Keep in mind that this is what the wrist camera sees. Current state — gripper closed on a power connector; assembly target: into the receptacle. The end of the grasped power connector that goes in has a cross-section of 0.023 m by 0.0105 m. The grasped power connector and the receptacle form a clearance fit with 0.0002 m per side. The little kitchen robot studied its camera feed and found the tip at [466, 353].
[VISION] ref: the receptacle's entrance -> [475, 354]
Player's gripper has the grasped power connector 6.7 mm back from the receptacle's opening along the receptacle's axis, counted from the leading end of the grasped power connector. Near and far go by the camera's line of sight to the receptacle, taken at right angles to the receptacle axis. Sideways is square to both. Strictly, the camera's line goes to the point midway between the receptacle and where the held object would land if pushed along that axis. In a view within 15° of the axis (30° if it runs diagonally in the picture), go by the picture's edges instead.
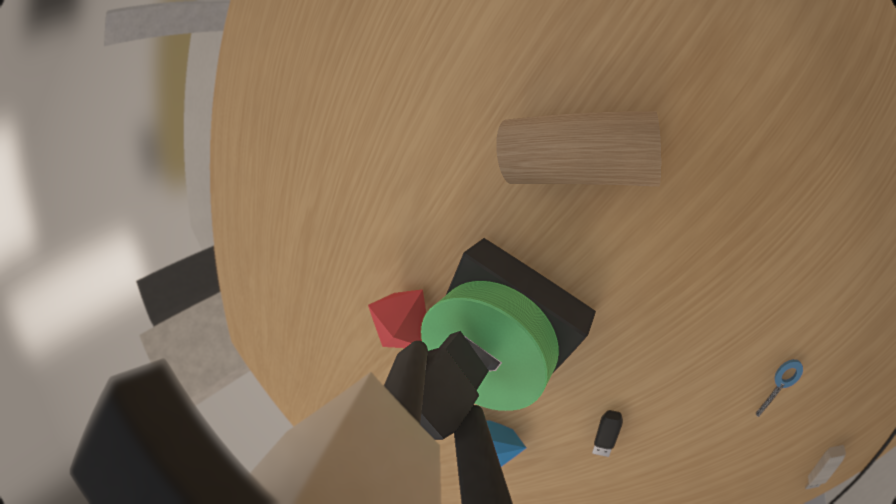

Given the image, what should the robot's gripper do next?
Swing the power connector's back end 3.6° to the left, pivoting on its tip. Roll it 31.1° anticlockwise, as seen from its back end. Shift the power connector 3.3 mm to the right and 4.4 mm further from the camera. Then guide it straight in.

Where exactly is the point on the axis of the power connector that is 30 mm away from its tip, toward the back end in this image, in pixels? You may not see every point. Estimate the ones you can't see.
[430, 400]

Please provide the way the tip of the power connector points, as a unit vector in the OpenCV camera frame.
[0.49, -0.39, 0.78]

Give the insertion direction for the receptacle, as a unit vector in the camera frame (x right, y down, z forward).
[0.54, -0.36, 0.76]

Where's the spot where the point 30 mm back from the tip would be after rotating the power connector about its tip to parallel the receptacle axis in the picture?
[426, 398]

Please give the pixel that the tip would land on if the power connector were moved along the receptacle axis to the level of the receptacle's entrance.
[474, 344]

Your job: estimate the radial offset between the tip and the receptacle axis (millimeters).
5.5 mm
